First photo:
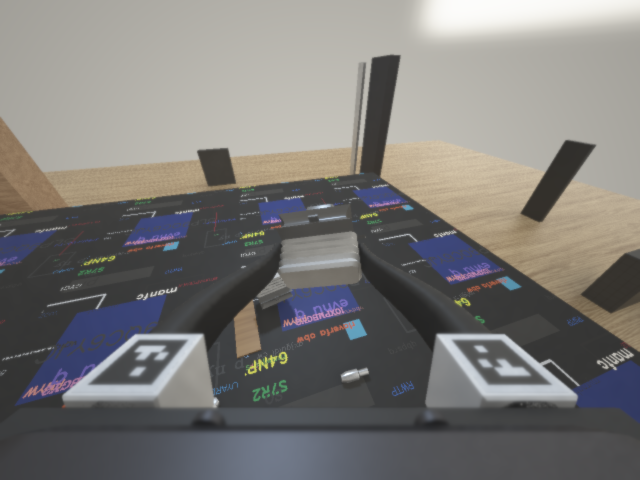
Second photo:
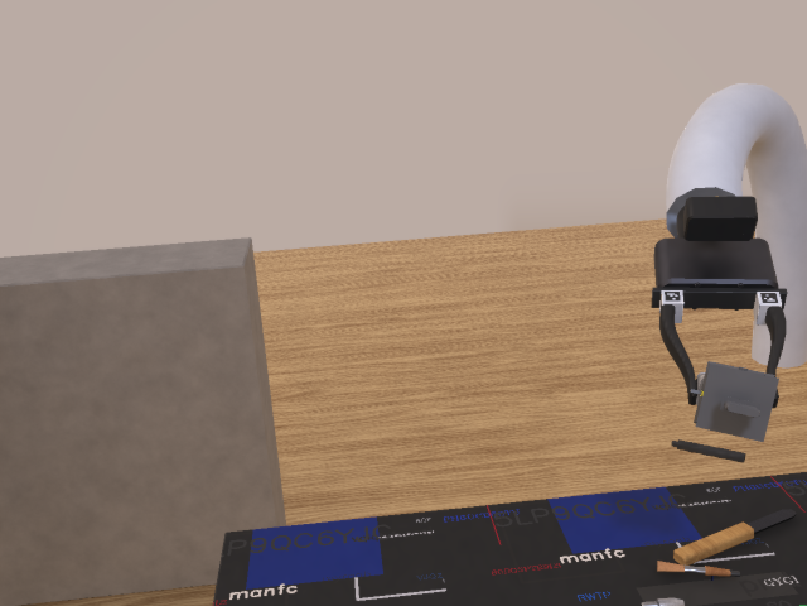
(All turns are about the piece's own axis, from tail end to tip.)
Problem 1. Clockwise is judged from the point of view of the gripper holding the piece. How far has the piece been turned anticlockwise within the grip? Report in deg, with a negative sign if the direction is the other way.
10.8
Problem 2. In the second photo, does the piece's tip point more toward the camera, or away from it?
toward
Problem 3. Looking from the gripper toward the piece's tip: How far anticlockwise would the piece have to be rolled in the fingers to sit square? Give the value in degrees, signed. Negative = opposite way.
-10.8
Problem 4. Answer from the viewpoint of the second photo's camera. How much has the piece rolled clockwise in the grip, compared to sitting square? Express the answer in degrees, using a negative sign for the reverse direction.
10.8
